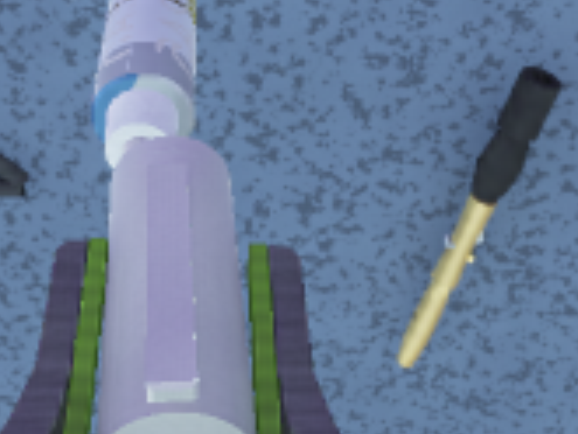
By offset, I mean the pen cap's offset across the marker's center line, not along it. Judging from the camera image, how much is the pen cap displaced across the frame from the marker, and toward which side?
4 mm toward the right
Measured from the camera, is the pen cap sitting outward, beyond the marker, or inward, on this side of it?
Inward
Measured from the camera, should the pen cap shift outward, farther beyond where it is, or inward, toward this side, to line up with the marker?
Outward
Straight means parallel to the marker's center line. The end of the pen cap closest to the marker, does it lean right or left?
It leans left.
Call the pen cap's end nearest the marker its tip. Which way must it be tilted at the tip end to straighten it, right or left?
right
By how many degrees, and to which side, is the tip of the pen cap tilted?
2° to the left
